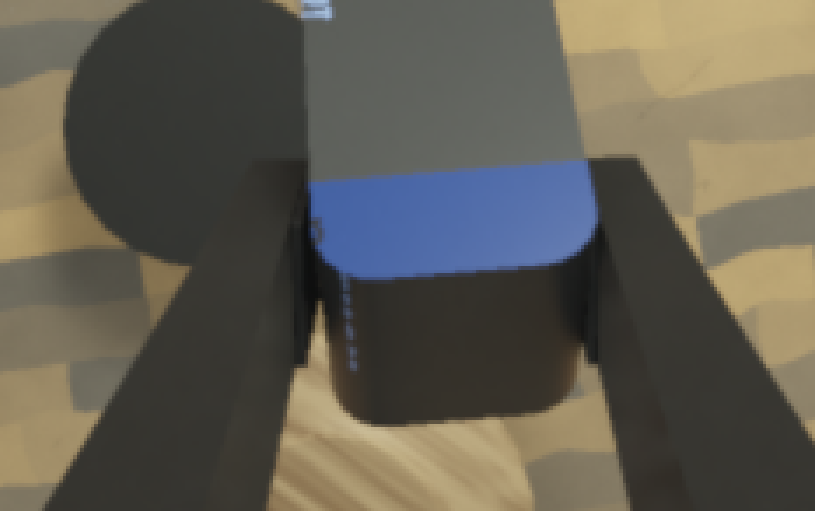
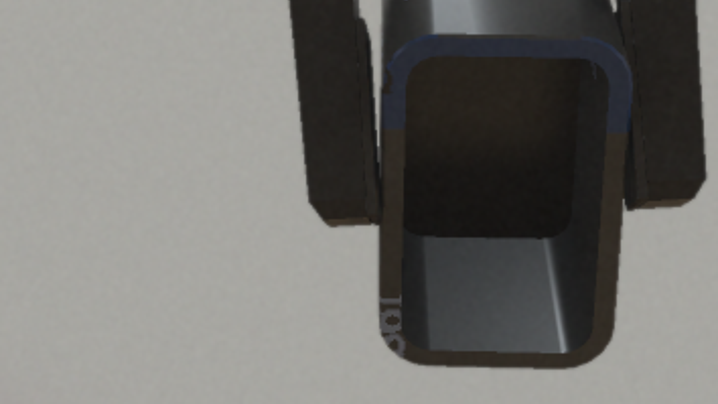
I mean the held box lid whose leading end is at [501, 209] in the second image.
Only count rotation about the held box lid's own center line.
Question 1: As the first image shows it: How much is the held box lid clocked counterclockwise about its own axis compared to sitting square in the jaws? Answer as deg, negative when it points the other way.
+5
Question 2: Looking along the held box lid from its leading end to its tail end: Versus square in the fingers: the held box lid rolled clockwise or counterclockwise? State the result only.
Clockwise
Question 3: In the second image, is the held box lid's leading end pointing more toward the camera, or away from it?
Toward
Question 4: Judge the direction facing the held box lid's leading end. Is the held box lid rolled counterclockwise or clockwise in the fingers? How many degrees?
Clockwise, 5°
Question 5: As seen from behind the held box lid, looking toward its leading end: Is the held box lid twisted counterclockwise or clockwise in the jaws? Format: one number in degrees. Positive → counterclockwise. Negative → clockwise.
+5
